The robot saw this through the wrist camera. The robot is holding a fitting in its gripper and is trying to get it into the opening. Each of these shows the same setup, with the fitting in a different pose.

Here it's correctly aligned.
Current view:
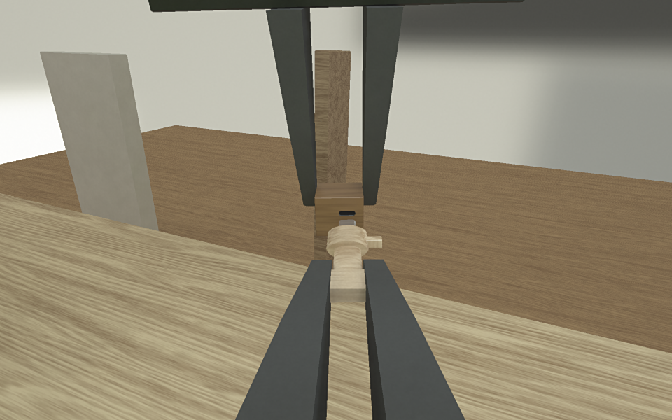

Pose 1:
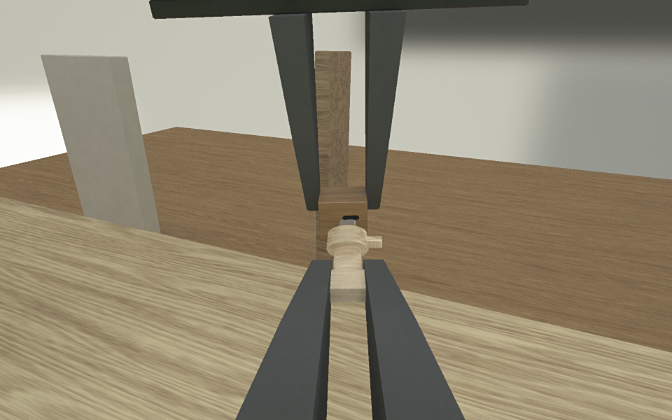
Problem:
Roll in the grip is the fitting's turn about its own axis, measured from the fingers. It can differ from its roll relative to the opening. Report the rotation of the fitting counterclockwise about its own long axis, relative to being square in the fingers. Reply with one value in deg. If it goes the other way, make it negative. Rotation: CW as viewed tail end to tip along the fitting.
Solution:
0.0

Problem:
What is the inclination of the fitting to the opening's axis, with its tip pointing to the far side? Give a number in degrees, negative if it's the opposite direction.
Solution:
0.0

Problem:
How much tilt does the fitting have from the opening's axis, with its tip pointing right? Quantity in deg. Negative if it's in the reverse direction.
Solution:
0.0
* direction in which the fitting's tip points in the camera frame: [0.02, -0.36, 0.93]
